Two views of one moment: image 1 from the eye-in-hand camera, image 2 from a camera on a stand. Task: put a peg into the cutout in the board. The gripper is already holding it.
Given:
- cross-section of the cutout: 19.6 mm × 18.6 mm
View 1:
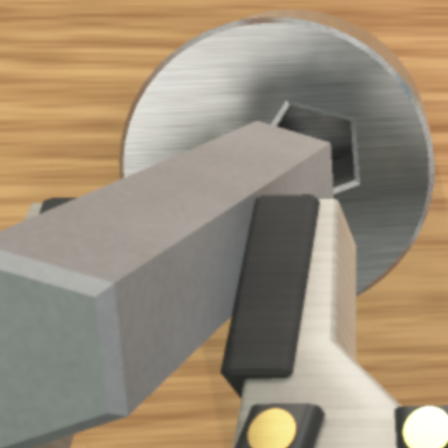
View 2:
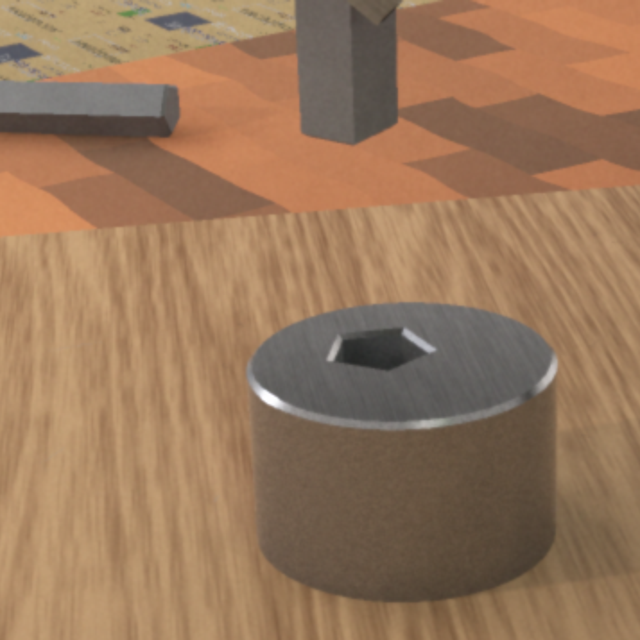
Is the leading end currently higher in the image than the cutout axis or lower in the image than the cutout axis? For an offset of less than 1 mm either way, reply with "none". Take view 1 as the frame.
Higher

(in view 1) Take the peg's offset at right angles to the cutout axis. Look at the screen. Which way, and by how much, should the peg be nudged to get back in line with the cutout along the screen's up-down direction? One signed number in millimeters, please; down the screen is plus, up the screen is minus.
+4.6 mm

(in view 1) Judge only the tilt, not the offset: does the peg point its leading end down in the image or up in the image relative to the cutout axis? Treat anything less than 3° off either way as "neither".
neither

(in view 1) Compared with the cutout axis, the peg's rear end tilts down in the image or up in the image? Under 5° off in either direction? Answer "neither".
neither

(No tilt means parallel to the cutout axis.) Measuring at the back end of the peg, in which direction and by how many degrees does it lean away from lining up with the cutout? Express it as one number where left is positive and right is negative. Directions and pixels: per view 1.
+10.1°

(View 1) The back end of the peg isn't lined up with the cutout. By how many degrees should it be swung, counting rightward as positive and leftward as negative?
+10.1°
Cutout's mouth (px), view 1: (309, 153)
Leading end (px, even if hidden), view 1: (283, 179)
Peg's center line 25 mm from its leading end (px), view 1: (226, 217)
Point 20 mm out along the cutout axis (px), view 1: (300, 174)
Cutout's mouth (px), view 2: (378, 348)
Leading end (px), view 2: (347, 125)
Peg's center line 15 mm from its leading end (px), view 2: (345, 53)
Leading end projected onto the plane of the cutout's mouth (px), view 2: (355, 350)
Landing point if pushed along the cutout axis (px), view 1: (308, 131)

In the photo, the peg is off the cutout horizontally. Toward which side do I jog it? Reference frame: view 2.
The right side

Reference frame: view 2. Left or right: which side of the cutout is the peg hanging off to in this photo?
left
